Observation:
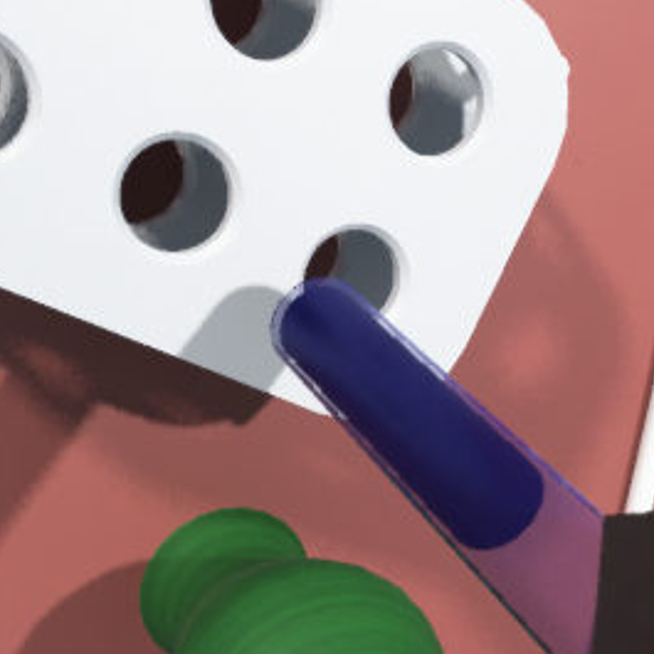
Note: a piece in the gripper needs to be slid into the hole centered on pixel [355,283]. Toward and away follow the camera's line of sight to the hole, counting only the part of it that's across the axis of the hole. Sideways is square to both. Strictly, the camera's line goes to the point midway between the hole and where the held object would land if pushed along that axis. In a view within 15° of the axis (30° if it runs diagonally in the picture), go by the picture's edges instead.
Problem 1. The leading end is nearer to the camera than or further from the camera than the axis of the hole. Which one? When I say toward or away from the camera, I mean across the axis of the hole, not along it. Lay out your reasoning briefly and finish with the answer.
Leading end at (315, 322), hole at (355, 283)
Gap along the axis ≈ 12.5 mm
Pushed straight in, it lands at (287, 303)
Its miss has a component of 48.5 px nearer to the camera
Scale that way ≈ 5.74 px/mm
Offset = 48.5 / 5.74 = 8.4 mm
=> Nearer
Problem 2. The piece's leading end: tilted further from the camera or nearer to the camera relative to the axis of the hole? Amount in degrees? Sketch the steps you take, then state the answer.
Leading end at (315, 322)
50 mm back along its center line: (471, 478)
If it were straight, that would be at (467, 424)
The difference has a component of 34.5 px further from the camera
At about 6.83 px/mm, that's 34.5 / 6.83 = 5.1 mm
Its tail end leans asin(5.1 / 50) = 6° that way, so its leading end points nearer to the camera
=> Nearer, 6°
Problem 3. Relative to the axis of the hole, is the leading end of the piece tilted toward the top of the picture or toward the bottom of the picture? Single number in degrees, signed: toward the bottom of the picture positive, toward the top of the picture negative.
-6
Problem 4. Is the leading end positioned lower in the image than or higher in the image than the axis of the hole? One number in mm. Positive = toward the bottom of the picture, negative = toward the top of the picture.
8.5
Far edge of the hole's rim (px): (395, 308)
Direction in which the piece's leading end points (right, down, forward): [-0.50, -0.48, 0.72]
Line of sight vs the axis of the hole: 26°
